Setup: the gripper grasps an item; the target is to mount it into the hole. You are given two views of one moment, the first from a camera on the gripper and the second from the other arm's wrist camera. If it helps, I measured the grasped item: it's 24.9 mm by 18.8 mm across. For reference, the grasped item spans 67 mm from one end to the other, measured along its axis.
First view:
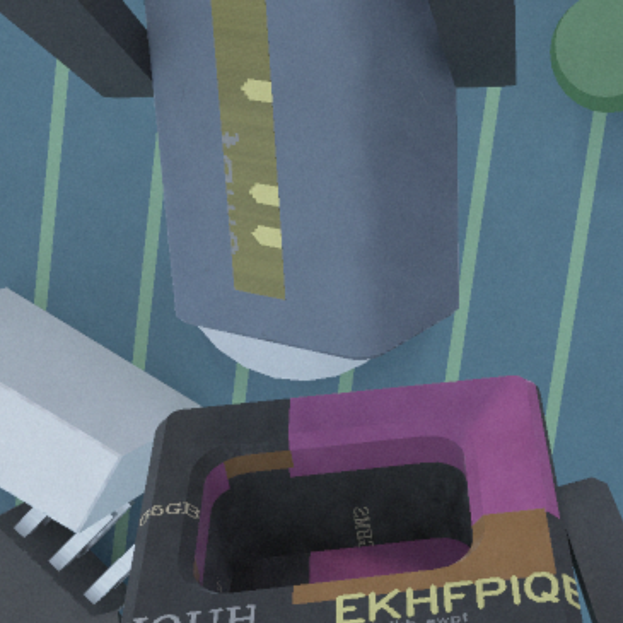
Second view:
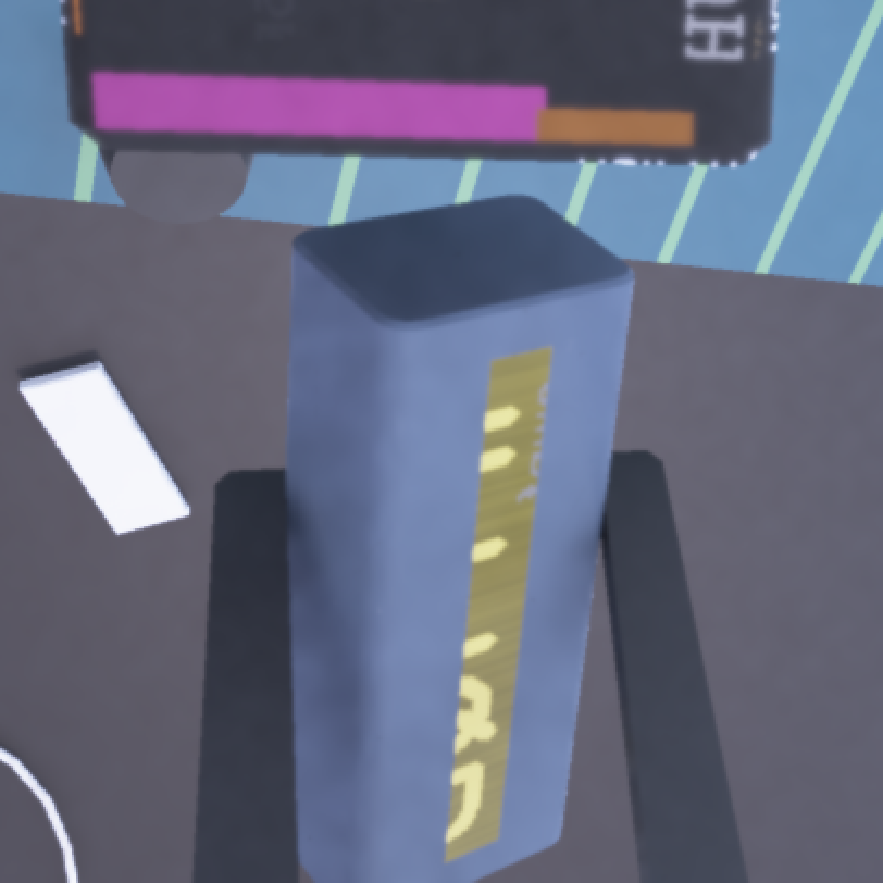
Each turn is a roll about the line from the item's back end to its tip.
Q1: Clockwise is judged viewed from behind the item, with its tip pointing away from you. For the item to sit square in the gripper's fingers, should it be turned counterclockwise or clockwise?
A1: counterclockwise
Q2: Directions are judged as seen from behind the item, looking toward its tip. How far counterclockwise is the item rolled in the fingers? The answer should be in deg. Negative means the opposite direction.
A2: -26
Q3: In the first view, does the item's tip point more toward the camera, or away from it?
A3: away
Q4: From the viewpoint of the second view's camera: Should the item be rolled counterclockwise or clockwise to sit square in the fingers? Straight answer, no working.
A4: clockwise
